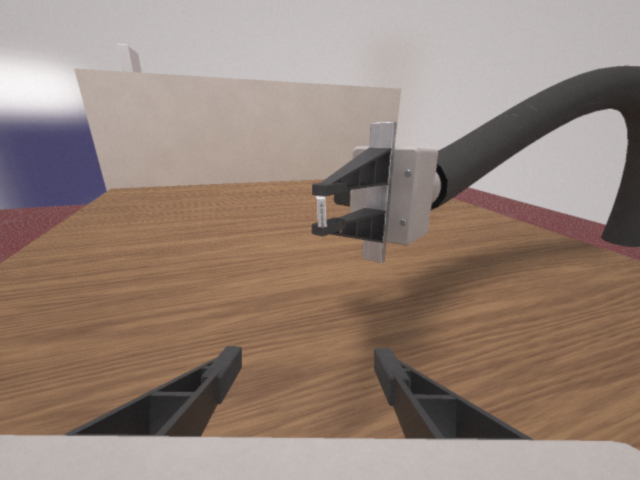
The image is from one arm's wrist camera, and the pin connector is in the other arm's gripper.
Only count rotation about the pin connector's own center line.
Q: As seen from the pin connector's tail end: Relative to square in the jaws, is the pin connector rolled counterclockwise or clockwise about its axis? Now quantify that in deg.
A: clockwise, 4.6°
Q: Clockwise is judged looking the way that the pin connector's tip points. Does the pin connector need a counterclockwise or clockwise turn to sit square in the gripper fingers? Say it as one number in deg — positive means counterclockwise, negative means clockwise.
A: 4.6
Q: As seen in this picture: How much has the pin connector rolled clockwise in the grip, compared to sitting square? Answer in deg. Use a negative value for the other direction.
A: -4.6
